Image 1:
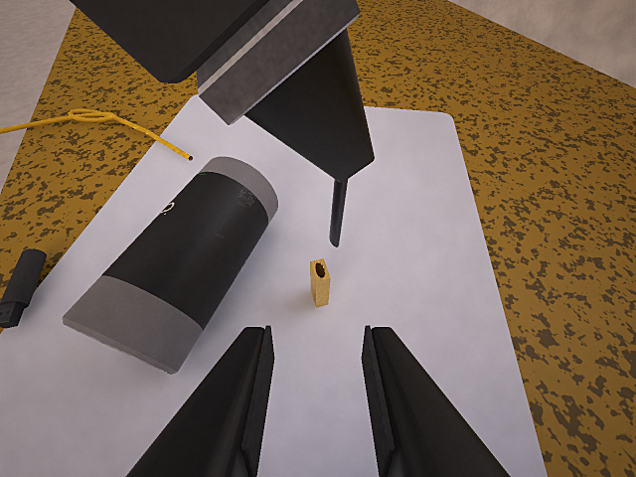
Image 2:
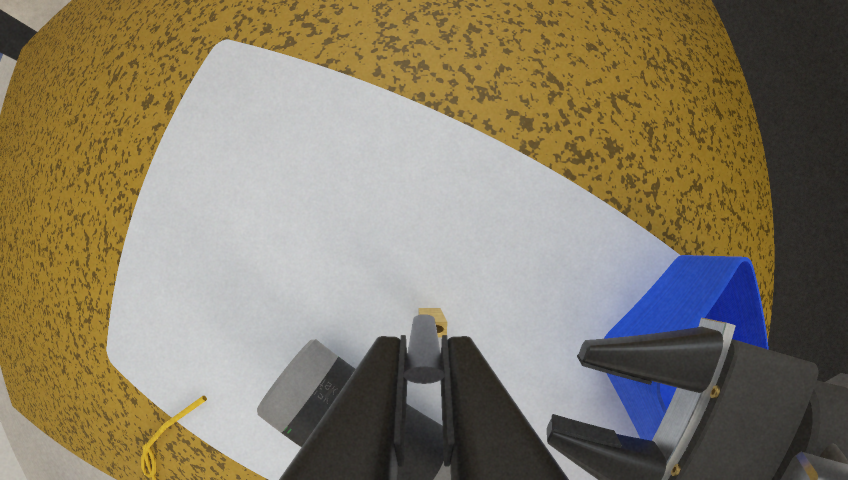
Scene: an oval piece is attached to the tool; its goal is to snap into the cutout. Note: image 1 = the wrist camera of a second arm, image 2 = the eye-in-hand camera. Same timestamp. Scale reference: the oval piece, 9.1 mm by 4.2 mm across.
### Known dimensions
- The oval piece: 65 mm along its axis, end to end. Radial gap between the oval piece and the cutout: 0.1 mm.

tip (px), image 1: [334, 240]
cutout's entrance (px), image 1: [319, 269]
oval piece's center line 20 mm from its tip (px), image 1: [337, 211]
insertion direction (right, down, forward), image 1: [-0.01, 0.59, 0.80]
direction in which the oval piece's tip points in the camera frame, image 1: [-0.03, 0.64, 0.77]
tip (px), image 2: [423, 319]
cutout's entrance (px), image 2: [433, 329]
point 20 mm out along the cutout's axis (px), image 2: [437, 342]
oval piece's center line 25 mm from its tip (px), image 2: [423, 333]
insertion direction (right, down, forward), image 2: [-0.05, 0.01, 1.00]
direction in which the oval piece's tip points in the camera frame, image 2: [0.00, 0.05, 1.00]
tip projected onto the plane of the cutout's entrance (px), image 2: [422, 311]
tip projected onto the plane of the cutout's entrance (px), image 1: [332, 257]
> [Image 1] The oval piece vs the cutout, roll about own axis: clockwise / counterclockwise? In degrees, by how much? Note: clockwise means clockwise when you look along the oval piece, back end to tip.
1.6 deg counterclockwise
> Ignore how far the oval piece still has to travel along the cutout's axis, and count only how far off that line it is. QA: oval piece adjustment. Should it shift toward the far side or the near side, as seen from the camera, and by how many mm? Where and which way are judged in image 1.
Near side, 8.2 mm
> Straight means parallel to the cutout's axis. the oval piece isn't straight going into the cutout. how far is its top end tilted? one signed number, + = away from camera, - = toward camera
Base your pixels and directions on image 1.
+3.3°
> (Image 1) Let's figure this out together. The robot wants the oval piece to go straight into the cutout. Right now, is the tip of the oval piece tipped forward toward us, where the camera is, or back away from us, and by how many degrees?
Forward toward us, 3.3 degrees.
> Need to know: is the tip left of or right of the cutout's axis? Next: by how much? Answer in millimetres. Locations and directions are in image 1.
6.3 mm right
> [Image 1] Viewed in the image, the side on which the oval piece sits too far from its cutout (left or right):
Right
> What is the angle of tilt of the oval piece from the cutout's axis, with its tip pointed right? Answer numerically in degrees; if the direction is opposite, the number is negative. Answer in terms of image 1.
-1.1
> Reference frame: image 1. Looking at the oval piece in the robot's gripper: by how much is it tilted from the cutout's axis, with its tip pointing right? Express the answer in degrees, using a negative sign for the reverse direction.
-1.1
